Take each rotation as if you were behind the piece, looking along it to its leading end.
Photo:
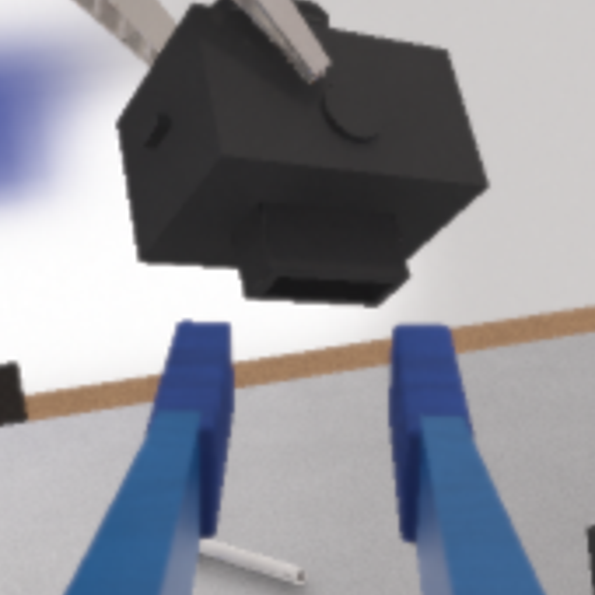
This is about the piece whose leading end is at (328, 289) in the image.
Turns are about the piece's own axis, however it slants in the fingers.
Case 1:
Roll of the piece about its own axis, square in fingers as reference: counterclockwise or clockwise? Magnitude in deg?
counterclockwise, 18.9 degrees
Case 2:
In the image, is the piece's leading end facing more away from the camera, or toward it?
toward
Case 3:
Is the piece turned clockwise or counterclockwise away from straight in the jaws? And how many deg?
counterclockwise, 18.9 degrees
